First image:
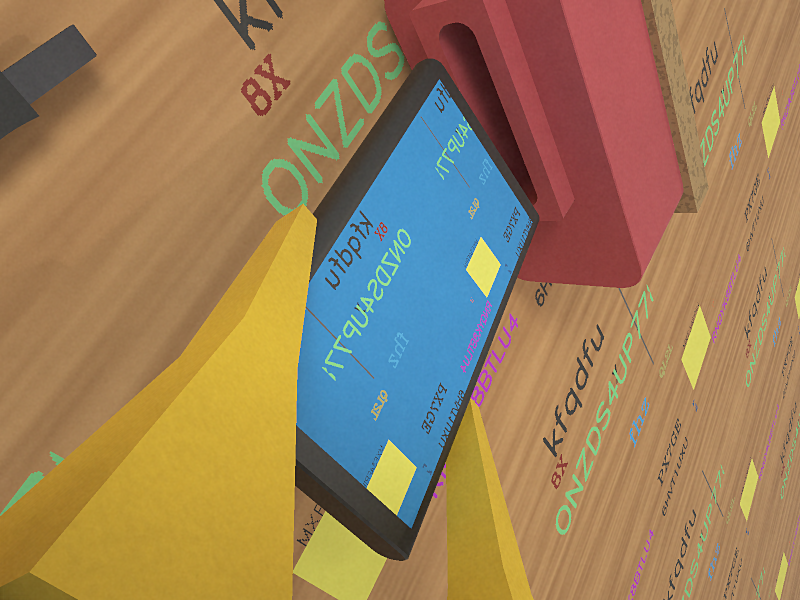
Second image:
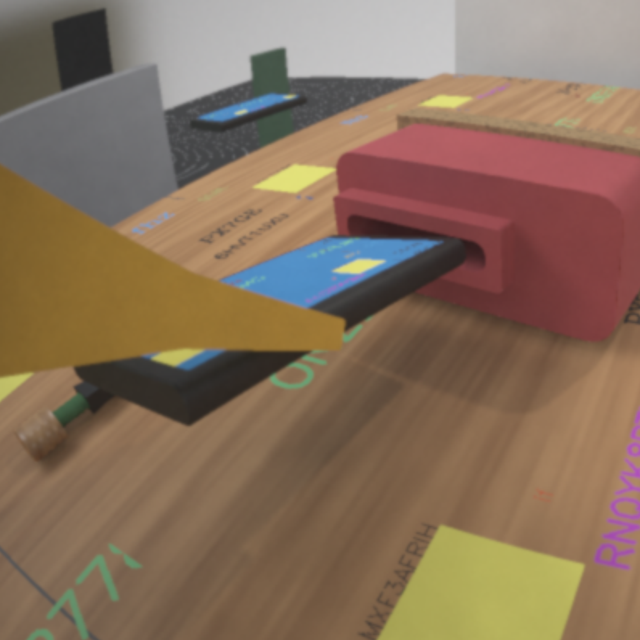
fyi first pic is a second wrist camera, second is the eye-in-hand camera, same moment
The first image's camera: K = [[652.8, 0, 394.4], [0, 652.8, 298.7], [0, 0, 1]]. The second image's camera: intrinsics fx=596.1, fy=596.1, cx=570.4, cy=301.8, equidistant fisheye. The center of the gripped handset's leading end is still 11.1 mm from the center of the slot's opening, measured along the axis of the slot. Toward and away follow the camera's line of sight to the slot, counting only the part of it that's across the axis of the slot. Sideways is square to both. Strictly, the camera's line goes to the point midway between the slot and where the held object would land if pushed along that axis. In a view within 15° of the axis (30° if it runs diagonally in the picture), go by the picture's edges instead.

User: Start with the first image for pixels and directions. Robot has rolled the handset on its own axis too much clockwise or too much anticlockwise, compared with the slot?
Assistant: anticlockwise

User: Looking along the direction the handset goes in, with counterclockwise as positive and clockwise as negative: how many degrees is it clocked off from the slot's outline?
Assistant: 9.4°

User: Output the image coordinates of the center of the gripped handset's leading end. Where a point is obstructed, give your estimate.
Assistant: (480, 148)

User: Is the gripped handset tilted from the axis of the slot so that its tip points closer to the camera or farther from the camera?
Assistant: farther

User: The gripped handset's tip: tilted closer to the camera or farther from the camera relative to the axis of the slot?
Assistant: farther

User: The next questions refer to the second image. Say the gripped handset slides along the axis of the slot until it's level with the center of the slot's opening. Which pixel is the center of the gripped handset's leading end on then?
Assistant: (412, 235)

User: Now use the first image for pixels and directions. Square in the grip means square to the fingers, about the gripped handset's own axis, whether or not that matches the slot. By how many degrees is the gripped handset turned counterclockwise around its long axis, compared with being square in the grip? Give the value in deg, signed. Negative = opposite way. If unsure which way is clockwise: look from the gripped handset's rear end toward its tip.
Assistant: 0.0

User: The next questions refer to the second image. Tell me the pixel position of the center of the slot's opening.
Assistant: (410, 241)

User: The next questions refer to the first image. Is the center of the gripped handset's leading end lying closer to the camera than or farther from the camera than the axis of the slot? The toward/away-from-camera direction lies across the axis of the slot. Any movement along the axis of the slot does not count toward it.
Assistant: closer

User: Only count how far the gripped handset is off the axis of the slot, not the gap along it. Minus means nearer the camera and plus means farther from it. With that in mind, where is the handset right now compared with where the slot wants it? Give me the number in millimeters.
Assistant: -1 mm

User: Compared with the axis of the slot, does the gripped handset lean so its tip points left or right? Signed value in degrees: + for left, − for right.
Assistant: 6.9

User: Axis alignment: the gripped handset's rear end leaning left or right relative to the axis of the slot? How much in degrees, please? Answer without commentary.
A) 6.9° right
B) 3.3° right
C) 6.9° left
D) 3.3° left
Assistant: A

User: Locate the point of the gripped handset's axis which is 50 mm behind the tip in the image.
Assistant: (410, 285)

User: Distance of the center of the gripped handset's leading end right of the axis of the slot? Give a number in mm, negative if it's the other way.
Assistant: 2

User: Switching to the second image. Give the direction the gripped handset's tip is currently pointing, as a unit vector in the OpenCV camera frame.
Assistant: [0.35, -0.33, 0.88]

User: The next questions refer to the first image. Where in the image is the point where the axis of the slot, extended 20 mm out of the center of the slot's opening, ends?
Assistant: (456, 167)

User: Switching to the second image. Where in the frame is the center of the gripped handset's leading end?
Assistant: (391, 249)

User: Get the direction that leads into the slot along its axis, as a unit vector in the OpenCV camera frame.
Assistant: [0.39, -0.47, 0.80]

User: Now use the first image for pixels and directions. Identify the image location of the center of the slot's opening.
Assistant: (491, 123)

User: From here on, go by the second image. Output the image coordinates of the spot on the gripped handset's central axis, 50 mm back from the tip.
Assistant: (278, 301)

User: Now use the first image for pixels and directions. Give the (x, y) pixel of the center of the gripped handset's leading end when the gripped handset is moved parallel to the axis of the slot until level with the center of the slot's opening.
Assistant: (499, 124)

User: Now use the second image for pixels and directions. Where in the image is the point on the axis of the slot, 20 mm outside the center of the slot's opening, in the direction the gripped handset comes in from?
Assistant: (373, 267)
